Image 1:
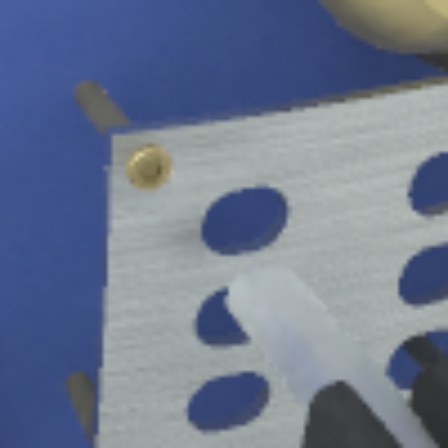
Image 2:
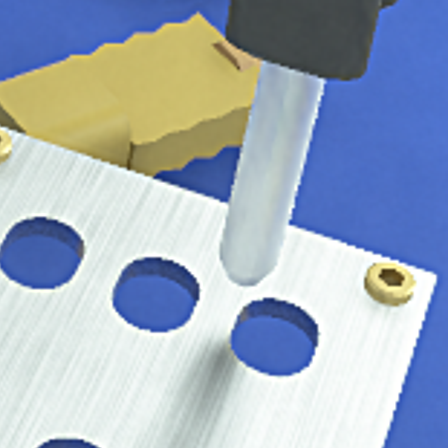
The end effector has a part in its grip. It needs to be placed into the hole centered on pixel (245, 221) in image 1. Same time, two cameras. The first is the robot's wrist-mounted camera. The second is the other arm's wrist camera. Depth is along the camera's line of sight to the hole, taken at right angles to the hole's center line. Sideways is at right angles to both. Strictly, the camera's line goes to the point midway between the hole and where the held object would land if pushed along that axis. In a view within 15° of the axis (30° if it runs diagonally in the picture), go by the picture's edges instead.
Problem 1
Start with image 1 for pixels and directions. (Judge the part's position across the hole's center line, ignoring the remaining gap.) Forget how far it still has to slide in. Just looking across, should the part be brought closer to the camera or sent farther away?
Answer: closer

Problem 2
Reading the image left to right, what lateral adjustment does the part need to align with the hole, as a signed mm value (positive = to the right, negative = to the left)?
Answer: +5 mm

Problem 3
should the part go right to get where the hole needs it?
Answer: yes

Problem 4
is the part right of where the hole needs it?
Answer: no
